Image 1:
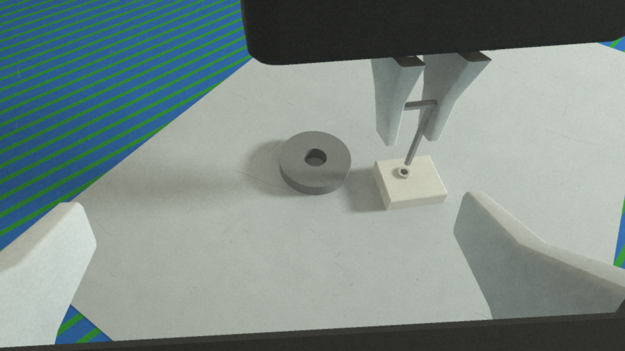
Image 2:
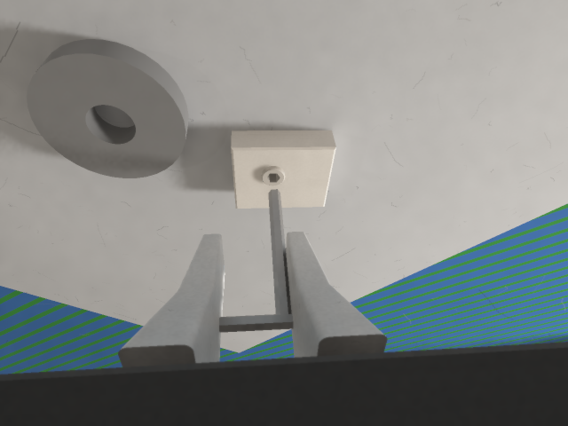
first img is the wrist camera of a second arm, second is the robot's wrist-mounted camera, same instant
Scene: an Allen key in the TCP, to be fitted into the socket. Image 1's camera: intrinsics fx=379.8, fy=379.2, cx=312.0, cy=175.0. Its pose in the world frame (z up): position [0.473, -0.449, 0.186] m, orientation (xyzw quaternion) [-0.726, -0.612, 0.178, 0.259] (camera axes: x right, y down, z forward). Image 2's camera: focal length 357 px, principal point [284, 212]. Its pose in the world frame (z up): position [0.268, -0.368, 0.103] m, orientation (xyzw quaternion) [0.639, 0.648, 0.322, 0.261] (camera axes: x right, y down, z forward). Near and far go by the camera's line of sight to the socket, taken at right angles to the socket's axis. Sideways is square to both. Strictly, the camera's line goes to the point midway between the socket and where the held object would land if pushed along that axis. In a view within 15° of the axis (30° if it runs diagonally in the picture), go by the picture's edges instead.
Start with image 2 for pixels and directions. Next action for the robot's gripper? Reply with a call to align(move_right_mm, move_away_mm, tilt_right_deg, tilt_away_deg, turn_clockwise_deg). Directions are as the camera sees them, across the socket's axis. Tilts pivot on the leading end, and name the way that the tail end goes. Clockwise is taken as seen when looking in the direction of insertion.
align(0.1, 0.2, 0, 0, 0)
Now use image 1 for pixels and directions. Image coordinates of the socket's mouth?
[404, 171]
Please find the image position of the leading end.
[407, 163]
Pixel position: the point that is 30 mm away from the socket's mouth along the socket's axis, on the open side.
[418, 137]
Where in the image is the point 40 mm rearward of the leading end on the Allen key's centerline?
[428, 112]
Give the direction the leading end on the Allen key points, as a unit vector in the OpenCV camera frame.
[-0.06, 0.60, 0.80]
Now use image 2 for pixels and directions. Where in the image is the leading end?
[274, 192]
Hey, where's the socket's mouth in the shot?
[273, 178]
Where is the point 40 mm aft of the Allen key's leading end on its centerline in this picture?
[282, 301]
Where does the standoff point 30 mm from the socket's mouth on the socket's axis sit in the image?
[278, 248]
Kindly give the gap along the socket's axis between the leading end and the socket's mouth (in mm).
7.3 mm
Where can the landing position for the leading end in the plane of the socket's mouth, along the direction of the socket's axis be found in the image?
[273, 177]
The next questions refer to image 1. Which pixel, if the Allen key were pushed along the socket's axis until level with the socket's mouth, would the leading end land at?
[404, 171]
